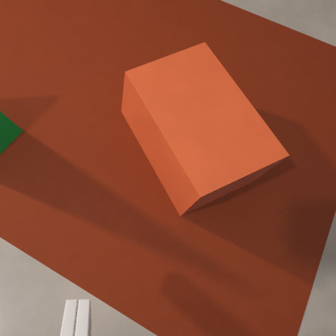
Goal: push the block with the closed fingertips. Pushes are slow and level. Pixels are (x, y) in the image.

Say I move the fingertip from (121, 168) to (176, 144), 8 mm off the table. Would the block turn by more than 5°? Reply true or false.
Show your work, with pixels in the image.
In the image, it goes mostly right.
The center of mass is at (192, 129). Projected to the push's height, it's at (186, 140).
The push's line passes through the center of mass.
Pushing right, through the center of mass, slides it with almost no turn.
Answer: false
